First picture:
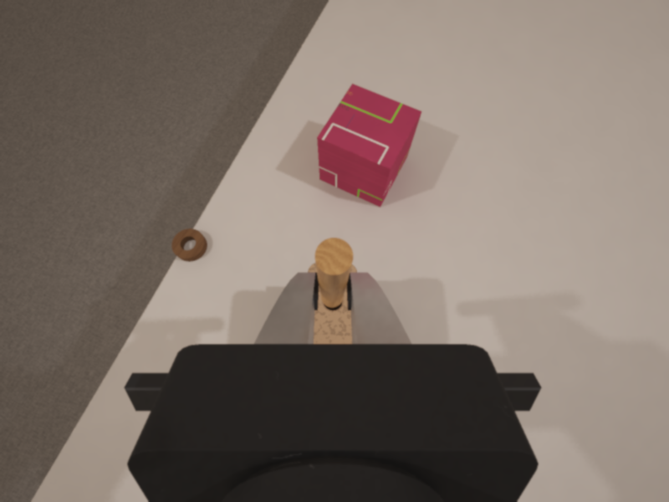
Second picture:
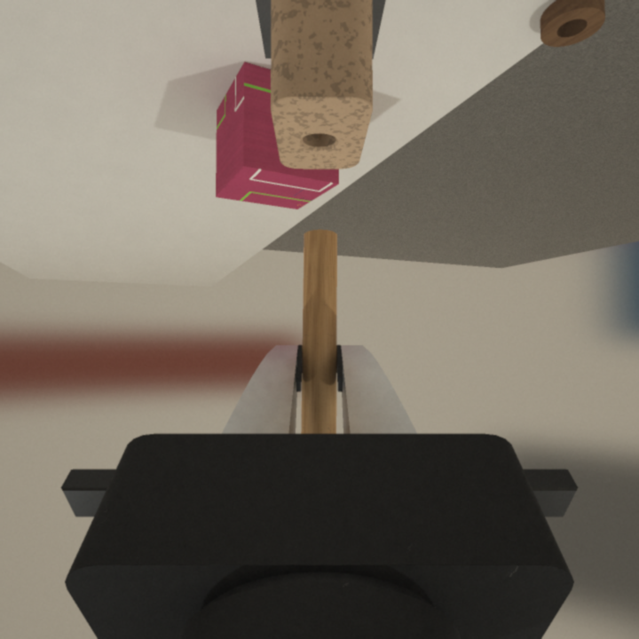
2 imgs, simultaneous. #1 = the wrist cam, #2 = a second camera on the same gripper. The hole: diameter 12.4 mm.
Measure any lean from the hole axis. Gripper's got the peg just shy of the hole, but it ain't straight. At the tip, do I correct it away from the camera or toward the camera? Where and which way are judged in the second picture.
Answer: Toward
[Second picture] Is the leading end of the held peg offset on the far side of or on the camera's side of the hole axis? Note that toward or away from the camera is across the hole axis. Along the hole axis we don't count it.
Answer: Camera's side
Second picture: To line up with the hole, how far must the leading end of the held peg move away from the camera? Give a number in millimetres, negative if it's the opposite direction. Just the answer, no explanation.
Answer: 6.0
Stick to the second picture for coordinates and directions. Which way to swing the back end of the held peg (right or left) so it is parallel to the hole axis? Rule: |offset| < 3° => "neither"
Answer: neither
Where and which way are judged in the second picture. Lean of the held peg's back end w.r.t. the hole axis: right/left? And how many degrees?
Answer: Left, 1°
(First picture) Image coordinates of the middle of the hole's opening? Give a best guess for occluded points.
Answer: (332, 300)
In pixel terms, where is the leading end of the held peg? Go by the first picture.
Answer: (332, 296)
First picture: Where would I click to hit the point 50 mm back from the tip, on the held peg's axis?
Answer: (332, 278)
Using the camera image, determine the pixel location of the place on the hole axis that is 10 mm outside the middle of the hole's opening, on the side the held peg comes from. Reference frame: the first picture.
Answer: (332, 296)
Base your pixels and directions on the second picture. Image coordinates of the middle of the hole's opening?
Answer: (319, 142)
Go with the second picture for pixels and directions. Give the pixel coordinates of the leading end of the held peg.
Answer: (320, 235)
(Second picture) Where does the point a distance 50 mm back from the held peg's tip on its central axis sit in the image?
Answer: (319, 378)
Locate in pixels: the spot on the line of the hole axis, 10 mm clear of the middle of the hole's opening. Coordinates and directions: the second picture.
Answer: (319, 168)
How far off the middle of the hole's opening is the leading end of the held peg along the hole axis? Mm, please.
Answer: 36.0 mm
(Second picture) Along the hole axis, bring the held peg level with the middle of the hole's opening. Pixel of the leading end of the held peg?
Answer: (320, 134)
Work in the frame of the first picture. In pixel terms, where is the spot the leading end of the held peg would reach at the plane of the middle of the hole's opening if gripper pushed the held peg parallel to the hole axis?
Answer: (332, 310)
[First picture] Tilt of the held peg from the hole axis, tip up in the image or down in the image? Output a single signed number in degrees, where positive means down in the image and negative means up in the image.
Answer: -6
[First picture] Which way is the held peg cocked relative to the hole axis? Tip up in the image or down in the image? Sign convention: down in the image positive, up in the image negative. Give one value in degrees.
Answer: -6
